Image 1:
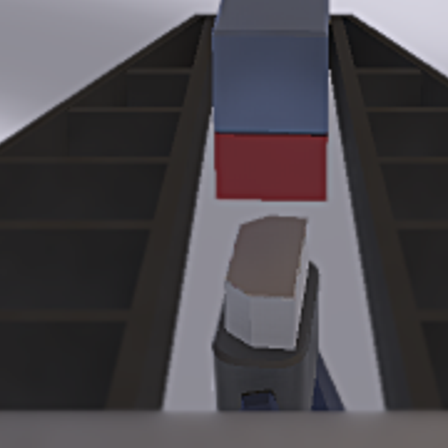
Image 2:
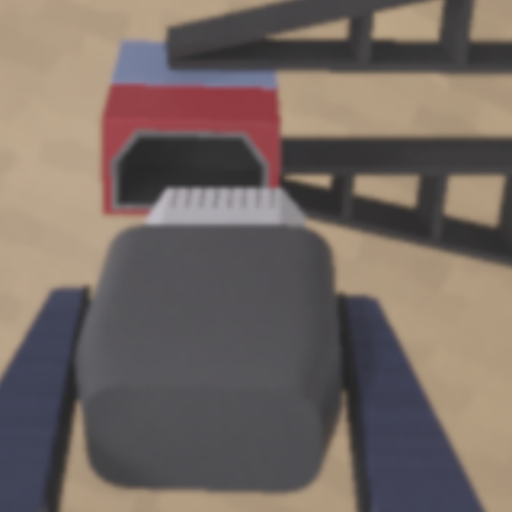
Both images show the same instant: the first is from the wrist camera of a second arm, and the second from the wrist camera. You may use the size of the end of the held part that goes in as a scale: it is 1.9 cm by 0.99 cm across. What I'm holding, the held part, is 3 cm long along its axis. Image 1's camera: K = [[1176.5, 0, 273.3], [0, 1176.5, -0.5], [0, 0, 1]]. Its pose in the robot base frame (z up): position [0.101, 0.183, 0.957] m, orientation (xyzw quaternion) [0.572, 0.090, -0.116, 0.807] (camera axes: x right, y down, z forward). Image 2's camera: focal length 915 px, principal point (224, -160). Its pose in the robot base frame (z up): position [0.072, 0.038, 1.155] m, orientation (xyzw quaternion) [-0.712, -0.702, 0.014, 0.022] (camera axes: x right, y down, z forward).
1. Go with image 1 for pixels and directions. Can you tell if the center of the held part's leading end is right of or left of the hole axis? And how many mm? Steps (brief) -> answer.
Tip at (267, 253), hole at (275, 160)
Gap along the axis ≈ 12.0 mm
Pushed straight in, it lands at (266, 176)
Its miss has a component of 9.4 px left
Scale that way ≈ 7.23 px/mm
Offset = 9.4 / 7.23 = 1.3 mm
Answer: 1.3 mm left
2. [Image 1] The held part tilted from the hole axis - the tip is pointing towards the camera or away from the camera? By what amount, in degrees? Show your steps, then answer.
Tip at (267, 253)
20 mm back along its center line: (268, 366)
If it were straight, that would be at (268, 372)
The difference has a component of 5.9 px away from the camera
At about 4.35 px/mm, that's 5.9 / 4.35 = 1.4 mm
Its rear end leans asin(1.4 / 20) = 4° that way, so its tip points towards the camera
Answer: 4° towards
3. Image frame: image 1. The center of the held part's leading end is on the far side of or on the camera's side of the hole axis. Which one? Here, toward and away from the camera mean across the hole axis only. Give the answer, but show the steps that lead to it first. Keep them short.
Image 1: tip at (267, 253), hole at (275, 160)
Image 2: tip at (226, 223), hole at (190, 171)
Let g be the gap along the axis, d the offset away from image 1's camera, and s the offset to the right in image 1
s ≈ -1.3 mm
In image 1 it looks 12.9 mm out along the axis: 0.89 g - 0.46 d = 12.9
In image 2 it looks 4.8 mm across the axis (right is positive): -1.0 d = 4.8
Solving: g = 12.0 mm, d = -4.8 mm
Answer: Camera's side
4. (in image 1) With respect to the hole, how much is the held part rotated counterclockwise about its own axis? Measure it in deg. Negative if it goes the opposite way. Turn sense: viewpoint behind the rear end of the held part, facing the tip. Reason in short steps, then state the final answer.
Across its tip, its midline runs from (232, 250) to (302, 255)
Matched to the hole, that would run from (231, 252) to (302, 254)
So it's rolled about 4° counterclockwise
Answer: 4
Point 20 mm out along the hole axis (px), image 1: (276, 282)
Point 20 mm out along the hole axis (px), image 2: (182, 276)
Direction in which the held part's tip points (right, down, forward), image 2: [0.08, -0.23, 0.97]
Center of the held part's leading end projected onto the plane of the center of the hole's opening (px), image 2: (227, 165)
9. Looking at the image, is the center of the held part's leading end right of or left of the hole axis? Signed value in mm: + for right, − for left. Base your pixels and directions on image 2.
4.9
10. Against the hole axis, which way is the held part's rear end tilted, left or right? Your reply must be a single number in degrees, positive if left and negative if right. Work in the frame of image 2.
4
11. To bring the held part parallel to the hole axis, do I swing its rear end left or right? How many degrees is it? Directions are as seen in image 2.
4° right
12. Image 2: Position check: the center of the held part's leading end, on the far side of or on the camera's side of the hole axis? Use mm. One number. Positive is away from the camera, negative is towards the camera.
-1.1
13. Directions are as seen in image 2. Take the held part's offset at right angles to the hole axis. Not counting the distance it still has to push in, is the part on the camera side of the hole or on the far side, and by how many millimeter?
On the camera side, 1.1 mm.
